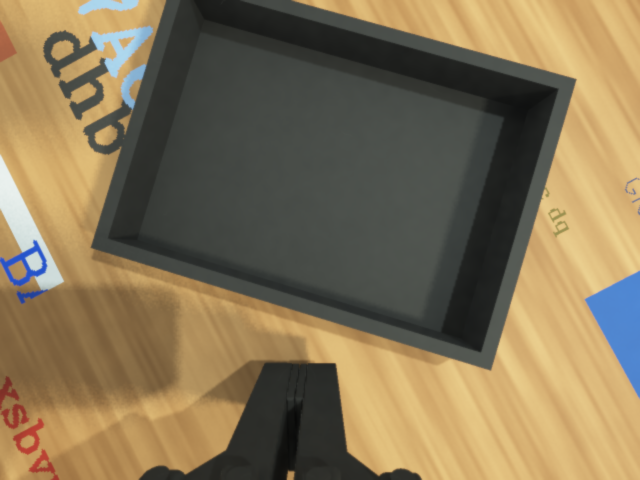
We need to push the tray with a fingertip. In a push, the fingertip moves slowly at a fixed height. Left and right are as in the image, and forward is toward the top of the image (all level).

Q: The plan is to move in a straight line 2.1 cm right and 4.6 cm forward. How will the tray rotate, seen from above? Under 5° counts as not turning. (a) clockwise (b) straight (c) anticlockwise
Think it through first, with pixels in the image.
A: The push goes from (300, 395) to (370, 244).
In the image, it goes mostly up.
The center of mass is at (330, 174).
The push's line passes right of the center of mass.
Pushing up, right of the center of mass, turns it counterclockwise.
Answer: c

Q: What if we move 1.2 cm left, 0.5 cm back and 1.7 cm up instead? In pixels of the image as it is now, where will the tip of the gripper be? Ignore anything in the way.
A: (250, 436)

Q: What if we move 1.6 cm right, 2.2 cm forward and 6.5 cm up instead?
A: (381, 413)

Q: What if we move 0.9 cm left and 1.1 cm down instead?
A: (276, 383)

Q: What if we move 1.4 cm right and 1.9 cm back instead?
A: (348, 460)
